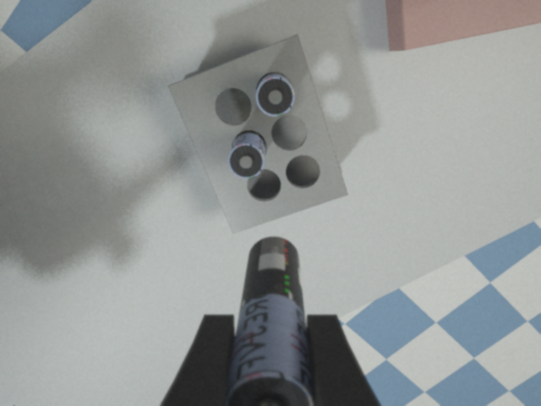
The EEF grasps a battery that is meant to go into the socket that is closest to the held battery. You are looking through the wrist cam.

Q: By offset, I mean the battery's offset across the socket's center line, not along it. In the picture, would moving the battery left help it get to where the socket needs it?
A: Yes
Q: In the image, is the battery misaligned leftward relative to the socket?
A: No
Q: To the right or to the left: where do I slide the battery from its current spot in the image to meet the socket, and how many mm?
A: To the left, 3.8 mm
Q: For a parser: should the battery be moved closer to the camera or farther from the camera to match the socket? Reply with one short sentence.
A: It should be moved farther from the camera.
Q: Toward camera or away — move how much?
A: 3.2 mm away from the camera.
